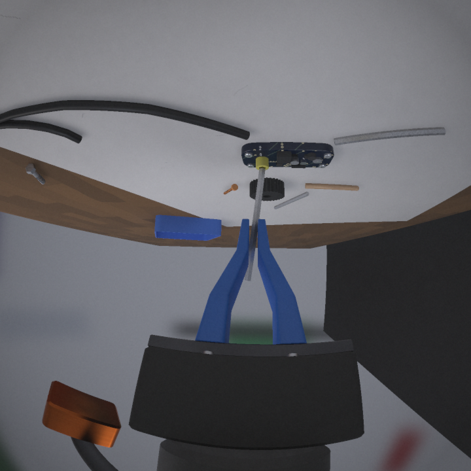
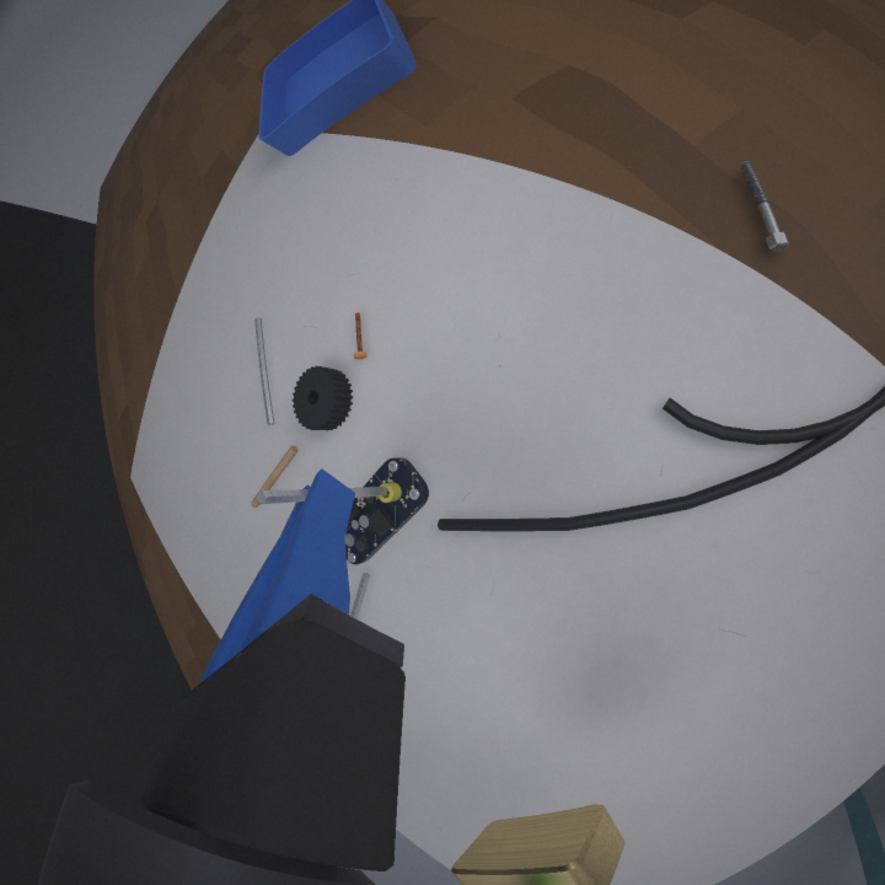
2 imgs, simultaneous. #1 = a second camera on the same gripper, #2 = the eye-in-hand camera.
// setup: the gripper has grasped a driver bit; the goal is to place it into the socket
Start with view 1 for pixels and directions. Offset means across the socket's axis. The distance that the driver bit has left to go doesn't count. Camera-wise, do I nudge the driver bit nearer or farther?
nearer

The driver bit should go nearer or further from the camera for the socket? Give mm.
Nearer, 1 mm.

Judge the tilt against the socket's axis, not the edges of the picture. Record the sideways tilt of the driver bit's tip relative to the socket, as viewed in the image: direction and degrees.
Right, 7°

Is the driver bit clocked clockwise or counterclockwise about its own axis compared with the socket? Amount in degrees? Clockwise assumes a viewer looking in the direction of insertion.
Can't tell exactly from this view: probably between 32° clockwise and 1° counterclockwise. I'd look again from closer, or from another side.

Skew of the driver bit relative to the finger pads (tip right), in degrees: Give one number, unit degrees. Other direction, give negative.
7
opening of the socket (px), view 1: (262, 168)
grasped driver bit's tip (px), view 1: (262, 169)
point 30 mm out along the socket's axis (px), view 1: (262, 208)
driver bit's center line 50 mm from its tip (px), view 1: (253, 237)
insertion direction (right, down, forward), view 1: [0.02, -0.99, 0.12]
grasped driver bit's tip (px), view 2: (383, 491)
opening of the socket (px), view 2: (385, 493)
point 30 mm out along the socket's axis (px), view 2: (343, 500)
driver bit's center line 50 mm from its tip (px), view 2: (317, 494)
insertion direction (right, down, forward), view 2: [0.47, 0.00, 0.88]
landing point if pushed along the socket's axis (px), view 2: (384, 491)
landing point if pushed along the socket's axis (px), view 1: (262, 168)

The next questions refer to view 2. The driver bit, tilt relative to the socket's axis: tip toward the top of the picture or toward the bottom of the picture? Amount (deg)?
down, 3°

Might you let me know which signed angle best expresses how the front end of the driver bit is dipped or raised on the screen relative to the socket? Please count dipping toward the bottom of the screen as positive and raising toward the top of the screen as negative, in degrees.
+3°
